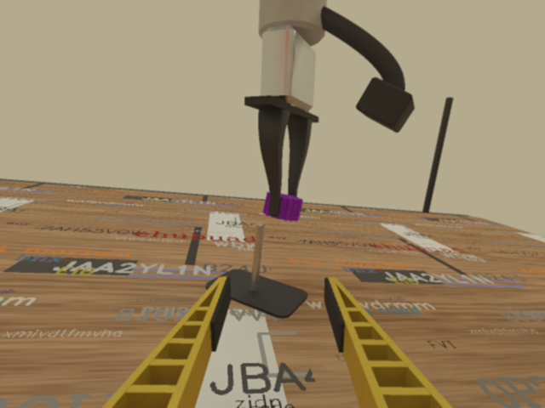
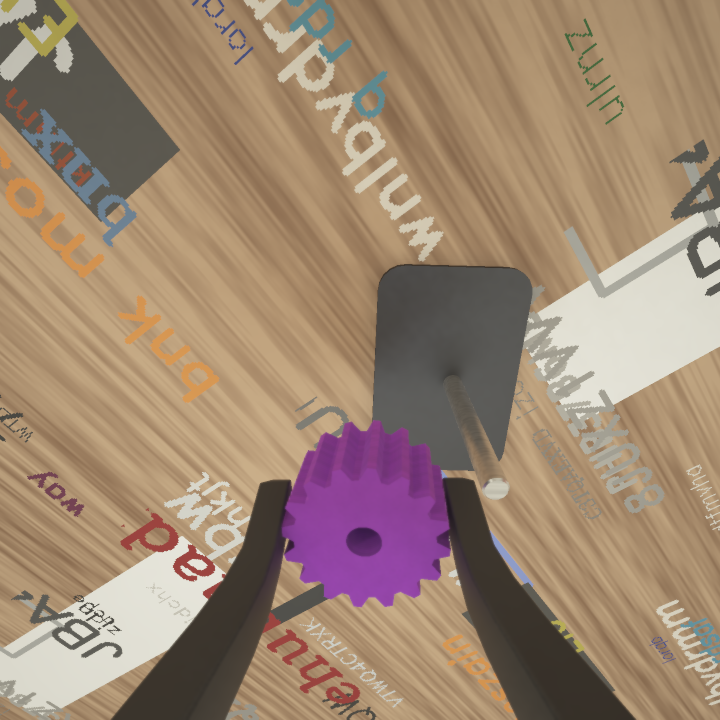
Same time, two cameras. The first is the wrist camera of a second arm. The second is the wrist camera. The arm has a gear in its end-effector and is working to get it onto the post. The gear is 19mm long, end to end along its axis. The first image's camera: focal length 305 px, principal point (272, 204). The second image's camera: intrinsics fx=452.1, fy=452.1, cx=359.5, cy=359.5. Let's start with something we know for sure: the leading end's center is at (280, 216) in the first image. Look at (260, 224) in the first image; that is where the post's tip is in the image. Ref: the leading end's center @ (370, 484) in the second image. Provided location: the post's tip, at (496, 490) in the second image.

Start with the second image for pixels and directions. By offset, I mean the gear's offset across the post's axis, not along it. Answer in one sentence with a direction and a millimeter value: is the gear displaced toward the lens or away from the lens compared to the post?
It is displaced 10.5 mm toward the lens.

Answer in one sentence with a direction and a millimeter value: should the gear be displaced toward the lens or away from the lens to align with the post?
It should be displaced 10.5 mm away from the lens.

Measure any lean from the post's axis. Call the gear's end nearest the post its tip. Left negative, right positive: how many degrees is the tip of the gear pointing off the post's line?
4°

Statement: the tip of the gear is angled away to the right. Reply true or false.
true

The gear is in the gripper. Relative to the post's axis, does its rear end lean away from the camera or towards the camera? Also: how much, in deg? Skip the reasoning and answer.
Towards, 5°
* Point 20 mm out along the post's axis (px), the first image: (263, 199)
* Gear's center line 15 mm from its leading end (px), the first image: (284, 199)
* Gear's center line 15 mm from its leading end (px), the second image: (365, 529)
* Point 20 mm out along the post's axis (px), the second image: (524, 558)
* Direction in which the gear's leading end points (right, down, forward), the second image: [0.09, -0.33, 0.94]
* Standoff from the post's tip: 2.2 mm
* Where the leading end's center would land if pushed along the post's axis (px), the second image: (370, 478)
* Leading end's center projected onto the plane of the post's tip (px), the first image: (280, 218)

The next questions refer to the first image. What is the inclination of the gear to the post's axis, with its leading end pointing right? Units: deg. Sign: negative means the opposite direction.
-6
